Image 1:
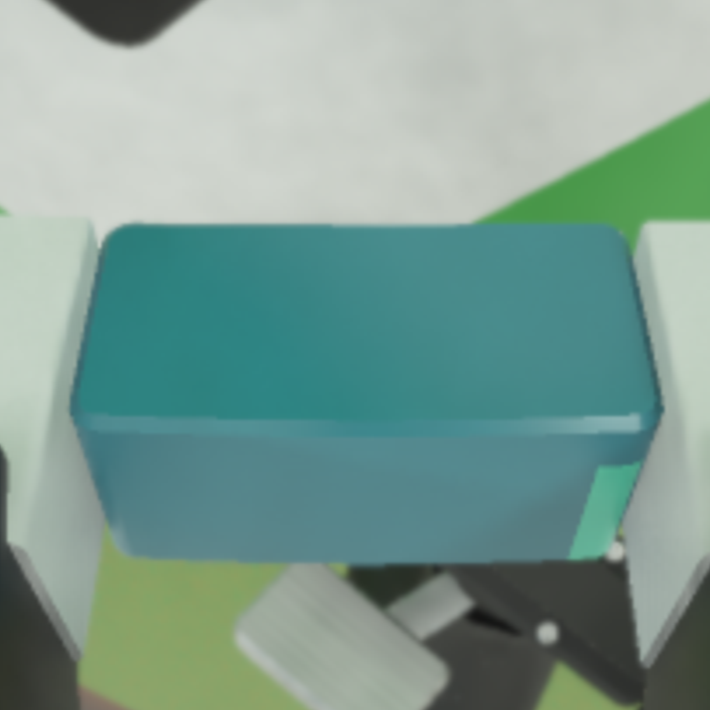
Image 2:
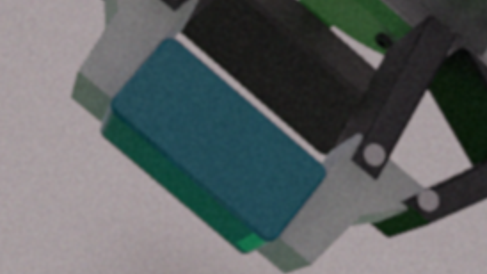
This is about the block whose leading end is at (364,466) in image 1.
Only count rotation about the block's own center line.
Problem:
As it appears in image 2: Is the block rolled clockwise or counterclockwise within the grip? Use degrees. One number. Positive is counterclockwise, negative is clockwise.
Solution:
-0.8
